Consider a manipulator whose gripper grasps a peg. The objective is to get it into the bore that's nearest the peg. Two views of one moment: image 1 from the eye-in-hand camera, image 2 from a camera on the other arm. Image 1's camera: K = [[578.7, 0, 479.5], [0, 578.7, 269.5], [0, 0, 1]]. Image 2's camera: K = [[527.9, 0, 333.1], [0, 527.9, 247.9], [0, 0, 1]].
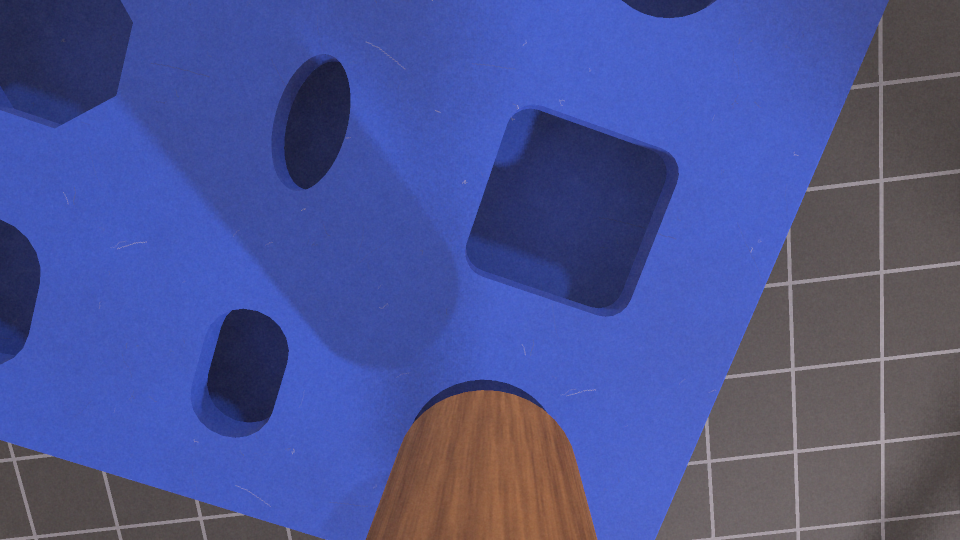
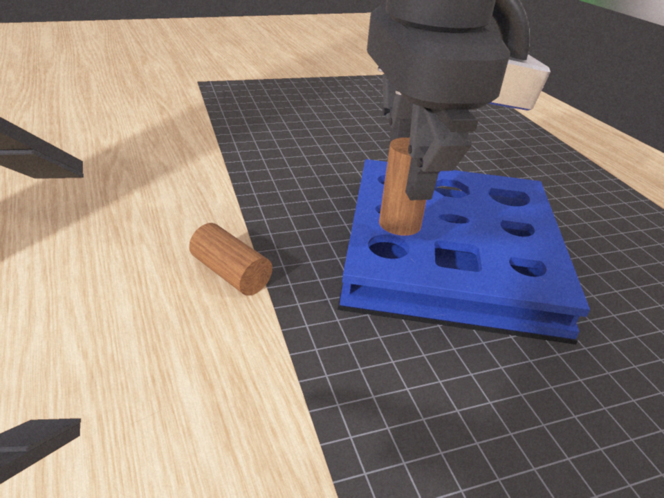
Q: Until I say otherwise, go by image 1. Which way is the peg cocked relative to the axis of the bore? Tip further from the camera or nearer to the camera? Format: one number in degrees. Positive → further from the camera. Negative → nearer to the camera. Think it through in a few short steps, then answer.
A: If it were straight, the peg would be seen about 29° from end-on
It's seen about 29° from end-on
Its rear end leans 29 - 29 = 0°
Final answer: 0
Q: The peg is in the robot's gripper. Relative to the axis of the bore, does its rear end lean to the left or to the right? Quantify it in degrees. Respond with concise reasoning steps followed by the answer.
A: Tip at (486, 477)
10 mm back along its center line: (484, 518)
If it were straight, that would be at (486, 518)
The difference has a component of 2.7 px to the left
At about 7.96 px/mm, that's 2.7 / 7.96 = 0.3 mm
Its rear end leans asin(0.3 / 10) = 2° that way, so its tip points to the right
Final answer: 2° left
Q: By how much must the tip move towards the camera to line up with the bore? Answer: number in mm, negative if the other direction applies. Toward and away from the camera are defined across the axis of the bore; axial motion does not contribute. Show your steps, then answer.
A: Image 1: tip at (486, 477), bore at (483, 452)
Image 2: tip at (400, 224), bore at (388, 246)
Let g be the gap along the axis, d the offset away from image 1's camera, and s the offset to the right in image 1
s ≈ 0.4 mm
In image 1 it looks 3.4 mm out along the axis: 0.46 g + 0.89 d = 3.4
In image 2 it looks 14.6 mm out along the axis: 0.82 g - 0.22 d - 0.53 s = 14.6
Solving: g = 16.8 mm, d = -4.8 mm
Final answer: -4.8
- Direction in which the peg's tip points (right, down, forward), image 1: [0.03, -0.16, 0.99]
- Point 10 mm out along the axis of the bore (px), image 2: (390, 233)
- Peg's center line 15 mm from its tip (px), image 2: (403, 202)
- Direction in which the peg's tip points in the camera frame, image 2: [-0.07, 0.82, 0.56]
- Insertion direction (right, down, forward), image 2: [-0.07, 0.80, 0.59]
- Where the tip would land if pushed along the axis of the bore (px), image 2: (396, 246)
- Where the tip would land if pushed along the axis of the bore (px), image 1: (485, 425)
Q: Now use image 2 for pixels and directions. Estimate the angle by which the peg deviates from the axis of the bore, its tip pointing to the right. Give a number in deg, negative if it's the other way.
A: 0
